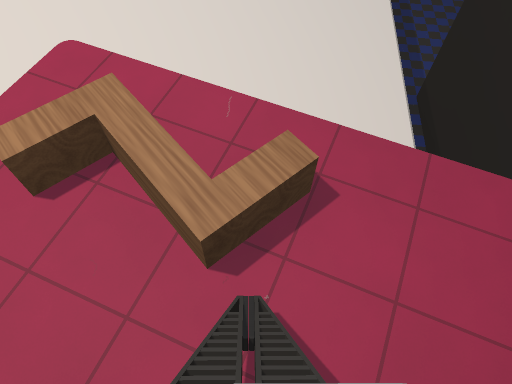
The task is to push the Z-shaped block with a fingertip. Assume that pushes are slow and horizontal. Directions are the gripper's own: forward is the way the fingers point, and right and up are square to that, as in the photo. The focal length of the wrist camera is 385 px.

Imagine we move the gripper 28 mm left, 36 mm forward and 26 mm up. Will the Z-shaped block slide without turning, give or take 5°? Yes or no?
Yes

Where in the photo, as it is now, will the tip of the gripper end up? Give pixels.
[193, 214]

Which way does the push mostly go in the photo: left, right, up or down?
up

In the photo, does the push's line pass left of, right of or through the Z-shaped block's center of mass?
Through it
